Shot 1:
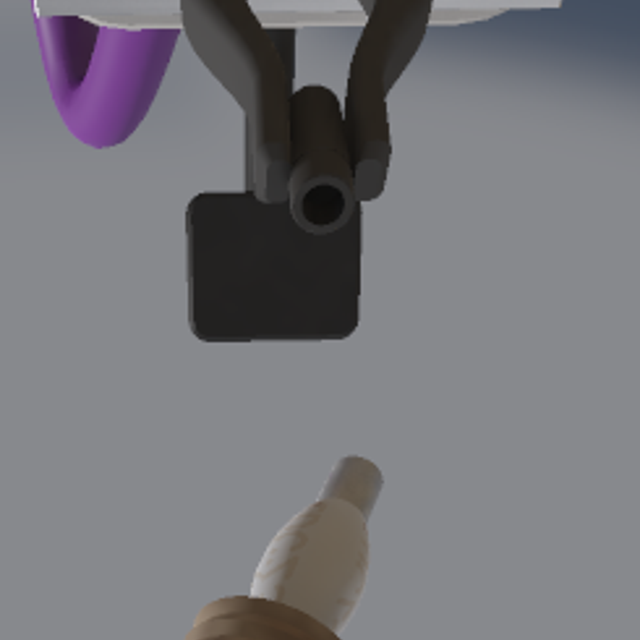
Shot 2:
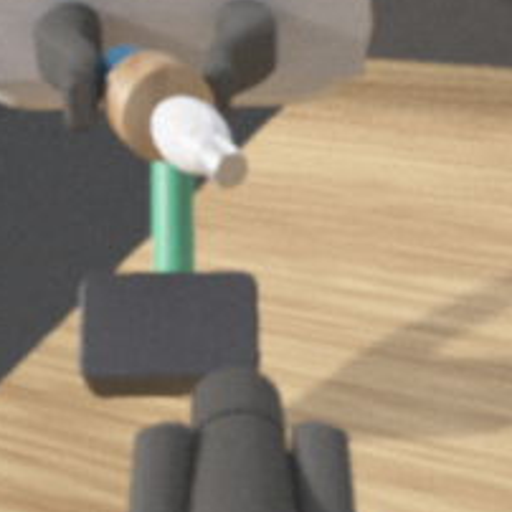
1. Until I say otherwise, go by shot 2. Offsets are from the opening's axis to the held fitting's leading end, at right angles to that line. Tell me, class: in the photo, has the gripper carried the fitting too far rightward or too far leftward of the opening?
It has carried it too far rightward.
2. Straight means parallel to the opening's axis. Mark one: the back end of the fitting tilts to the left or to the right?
left
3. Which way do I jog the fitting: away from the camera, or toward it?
away
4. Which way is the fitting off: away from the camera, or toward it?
toward
